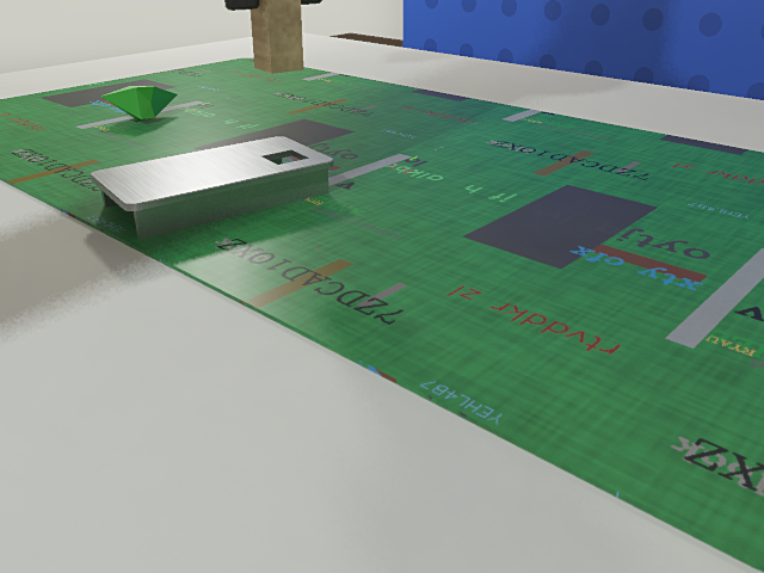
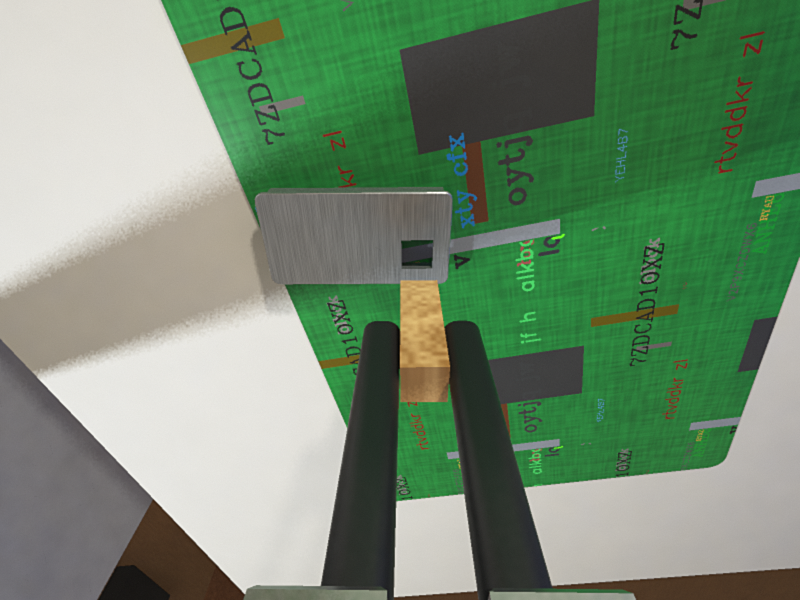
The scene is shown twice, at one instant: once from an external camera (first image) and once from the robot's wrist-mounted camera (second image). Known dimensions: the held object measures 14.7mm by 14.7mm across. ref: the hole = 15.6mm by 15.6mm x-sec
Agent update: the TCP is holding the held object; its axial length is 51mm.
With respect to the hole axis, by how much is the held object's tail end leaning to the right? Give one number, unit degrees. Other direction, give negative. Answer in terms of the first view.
1
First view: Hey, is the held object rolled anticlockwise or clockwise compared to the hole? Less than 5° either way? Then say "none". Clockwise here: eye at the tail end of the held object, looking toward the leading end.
none
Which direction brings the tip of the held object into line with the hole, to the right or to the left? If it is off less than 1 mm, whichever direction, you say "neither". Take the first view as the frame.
neither
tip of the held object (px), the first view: (279, 69)
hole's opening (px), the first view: (284, 157)
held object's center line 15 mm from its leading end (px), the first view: (276, 30)
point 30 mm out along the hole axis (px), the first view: (280, 86)
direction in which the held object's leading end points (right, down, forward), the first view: [0.00, 0.89, 0.45]
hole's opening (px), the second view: (417, 254)
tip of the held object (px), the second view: (418, 295)
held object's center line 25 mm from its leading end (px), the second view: (421, 332)
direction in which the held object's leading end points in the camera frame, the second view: [0.00, -0.54, 0.84]
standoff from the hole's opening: 37.2 mm
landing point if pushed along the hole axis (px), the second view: (416, 255)
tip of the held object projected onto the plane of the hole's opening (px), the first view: (285, 157)
